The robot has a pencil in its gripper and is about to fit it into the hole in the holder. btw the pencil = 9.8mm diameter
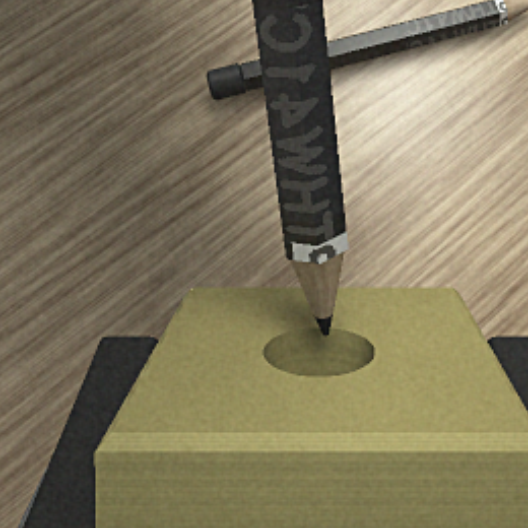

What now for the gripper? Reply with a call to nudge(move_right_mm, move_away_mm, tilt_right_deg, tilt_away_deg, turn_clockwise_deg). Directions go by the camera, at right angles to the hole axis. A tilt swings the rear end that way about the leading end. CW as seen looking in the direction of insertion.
nudge(-0.9, -4.7, 6, 15, 0)
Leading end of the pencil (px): (325, 333)
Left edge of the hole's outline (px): (263, 350)
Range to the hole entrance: 10.0 cm
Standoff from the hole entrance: 0.3 mm
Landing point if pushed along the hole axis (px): (325, 335)
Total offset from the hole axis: 4.8 mm
